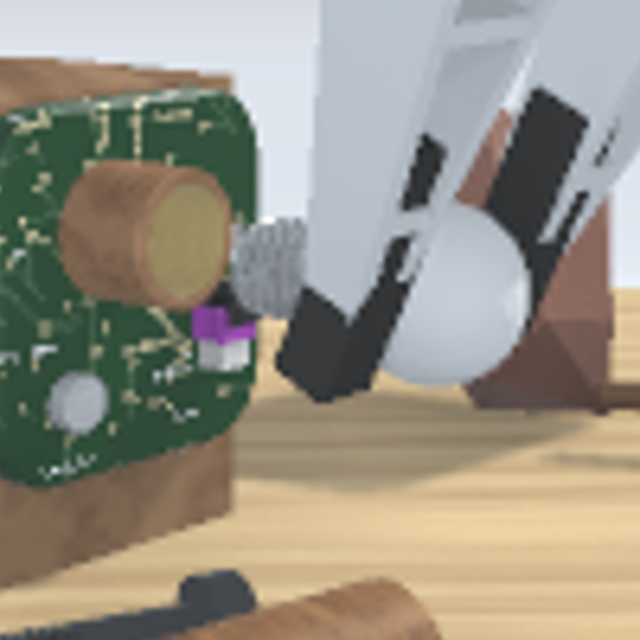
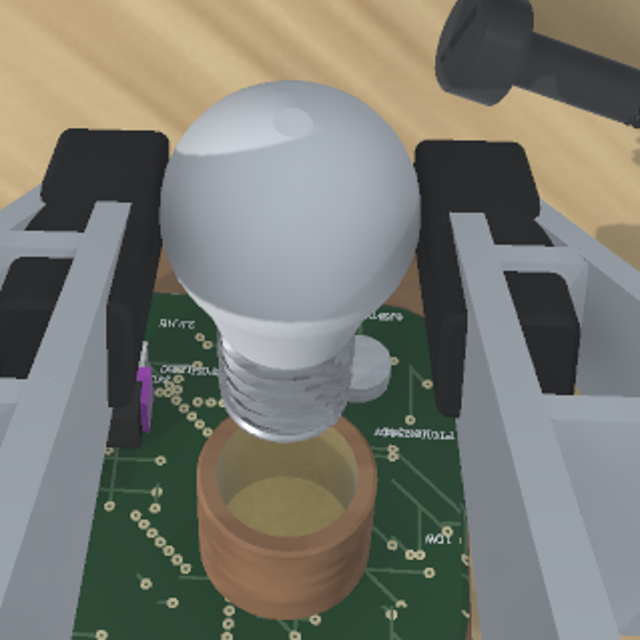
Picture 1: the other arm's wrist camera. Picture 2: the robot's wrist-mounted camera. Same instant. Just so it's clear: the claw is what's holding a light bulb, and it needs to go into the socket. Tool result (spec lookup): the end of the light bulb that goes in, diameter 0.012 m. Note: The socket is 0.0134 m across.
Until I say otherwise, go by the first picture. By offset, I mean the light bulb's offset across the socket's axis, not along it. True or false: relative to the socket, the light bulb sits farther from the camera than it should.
True
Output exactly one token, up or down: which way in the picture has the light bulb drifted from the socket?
down
